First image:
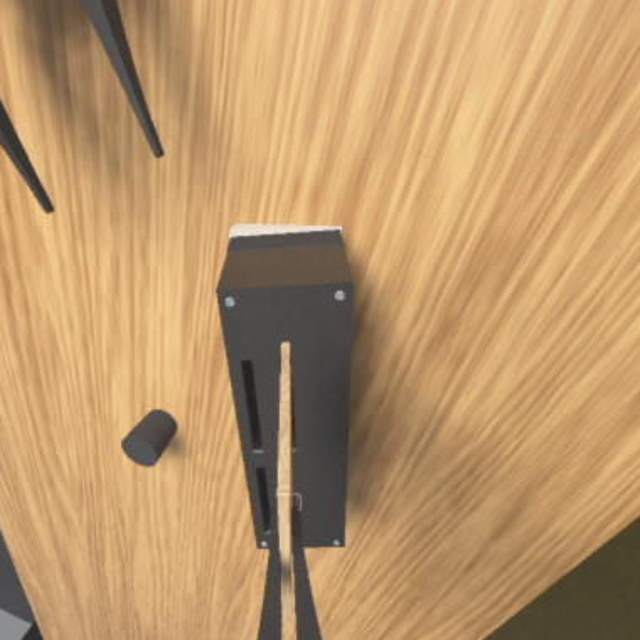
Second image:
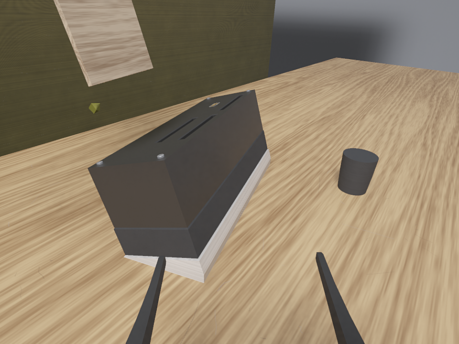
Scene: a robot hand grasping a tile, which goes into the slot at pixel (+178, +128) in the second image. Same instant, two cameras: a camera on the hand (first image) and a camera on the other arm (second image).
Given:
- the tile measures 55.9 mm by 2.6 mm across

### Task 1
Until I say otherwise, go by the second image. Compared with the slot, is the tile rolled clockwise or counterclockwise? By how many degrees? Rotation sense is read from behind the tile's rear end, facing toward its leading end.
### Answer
2 degrees clockwise
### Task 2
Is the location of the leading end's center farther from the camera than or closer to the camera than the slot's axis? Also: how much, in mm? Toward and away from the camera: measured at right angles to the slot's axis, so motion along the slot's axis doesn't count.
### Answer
29 mm closer
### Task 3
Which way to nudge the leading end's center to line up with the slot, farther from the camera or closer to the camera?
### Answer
farther
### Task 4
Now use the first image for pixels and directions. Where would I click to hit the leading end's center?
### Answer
[287, 407]
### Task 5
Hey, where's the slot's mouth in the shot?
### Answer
[288, 408]
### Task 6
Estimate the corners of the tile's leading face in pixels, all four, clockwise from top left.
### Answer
[281, 342], [289, 342], [291, 461], [285, 461]
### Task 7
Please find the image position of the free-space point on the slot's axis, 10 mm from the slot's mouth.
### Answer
[288, 421]
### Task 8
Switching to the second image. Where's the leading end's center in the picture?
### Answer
[124, 76]
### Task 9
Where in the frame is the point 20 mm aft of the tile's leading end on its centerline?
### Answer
[112, 41]
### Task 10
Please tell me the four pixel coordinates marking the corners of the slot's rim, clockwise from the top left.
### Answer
[155, 142], [192, 117], [197, 117], [161, 141]
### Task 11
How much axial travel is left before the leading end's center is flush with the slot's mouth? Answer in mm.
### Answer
45 mm
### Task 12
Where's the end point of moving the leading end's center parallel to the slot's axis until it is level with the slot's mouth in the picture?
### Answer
[149, 146]
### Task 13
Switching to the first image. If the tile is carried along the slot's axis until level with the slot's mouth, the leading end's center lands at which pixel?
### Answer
[287, 344]
